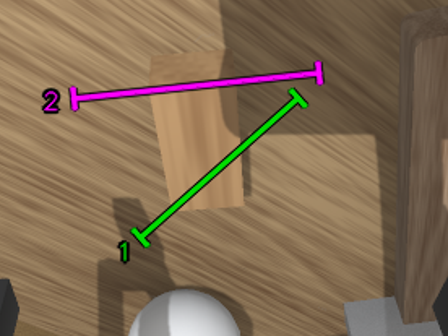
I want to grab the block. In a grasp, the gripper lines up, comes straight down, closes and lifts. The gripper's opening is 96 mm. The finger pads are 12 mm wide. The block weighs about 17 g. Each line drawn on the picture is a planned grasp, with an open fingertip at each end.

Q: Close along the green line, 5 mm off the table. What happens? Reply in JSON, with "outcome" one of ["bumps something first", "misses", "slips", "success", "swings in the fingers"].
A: {"outcome": "slips"}
